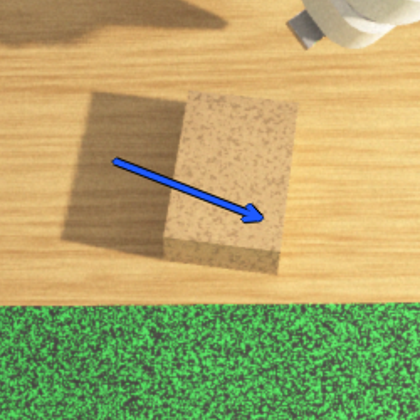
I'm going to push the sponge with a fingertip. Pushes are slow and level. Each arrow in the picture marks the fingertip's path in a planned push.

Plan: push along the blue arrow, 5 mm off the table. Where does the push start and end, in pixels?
From (115, 161) to (259, 217)

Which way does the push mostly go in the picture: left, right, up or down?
right

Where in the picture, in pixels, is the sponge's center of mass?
(232, 180)

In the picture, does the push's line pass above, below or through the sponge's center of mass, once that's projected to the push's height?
Below it

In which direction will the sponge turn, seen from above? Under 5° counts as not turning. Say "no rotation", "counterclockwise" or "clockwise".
counterclockwise
